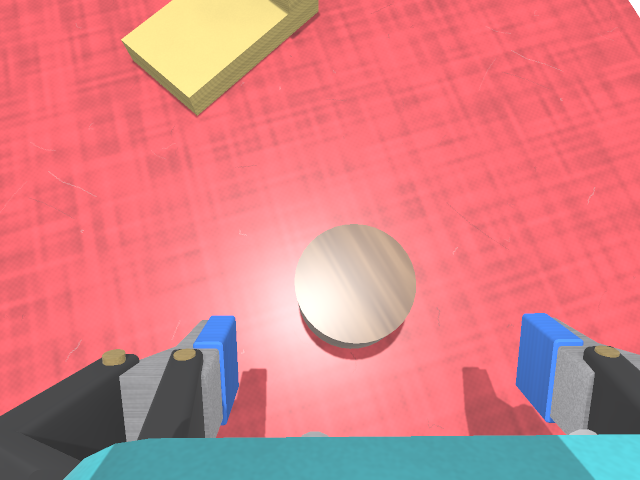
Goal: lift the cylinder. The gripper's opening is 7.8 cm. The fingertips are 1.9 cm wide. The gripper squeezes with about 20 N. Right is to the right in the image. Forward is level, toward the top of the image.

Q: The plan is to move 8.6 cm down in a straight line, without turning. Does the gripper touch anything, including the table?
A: Yes
